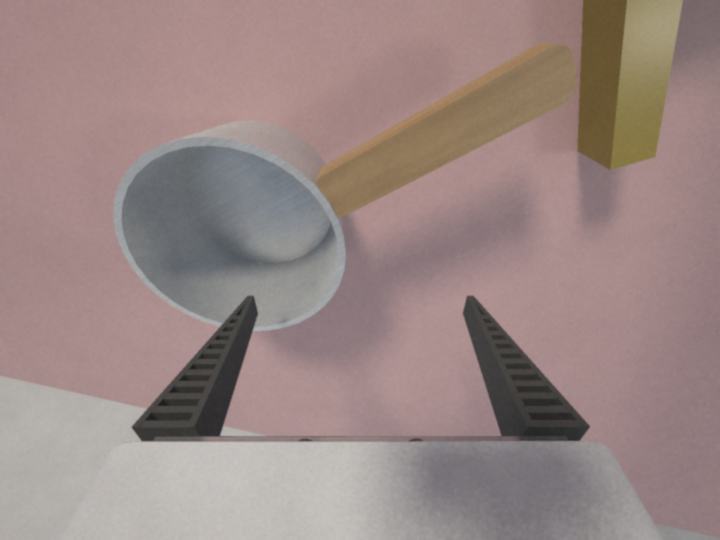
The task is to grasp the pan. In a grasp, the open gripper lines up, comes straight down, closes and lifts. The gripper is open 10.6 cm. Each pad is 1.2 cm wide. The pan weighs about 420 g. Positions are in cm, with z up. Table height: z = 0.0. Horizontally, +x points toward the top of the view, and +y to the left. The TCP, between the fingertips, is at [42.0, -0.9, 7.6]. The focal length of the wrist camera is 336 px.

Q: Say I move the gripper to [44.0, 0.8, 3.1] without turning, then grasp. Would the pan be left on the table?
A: No

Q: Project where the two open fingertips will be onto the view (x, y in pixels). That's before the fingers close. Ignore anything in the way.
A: [239, 227] and [421, 227]

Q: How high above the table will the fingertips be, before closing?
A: 3.1 cm

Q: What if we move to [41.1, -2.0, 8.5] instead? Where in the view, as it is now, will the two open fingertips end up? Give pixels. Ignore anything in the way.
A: [276, 331] and [487, 331]

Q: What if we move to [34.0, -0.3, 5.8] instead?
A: [274, 373] and [427, 373]

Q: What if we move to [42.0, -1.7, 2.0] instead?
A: [290, 246] and [455, 246]

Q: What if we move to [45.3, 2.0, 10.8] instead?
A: [140, 296] and [423, 296]
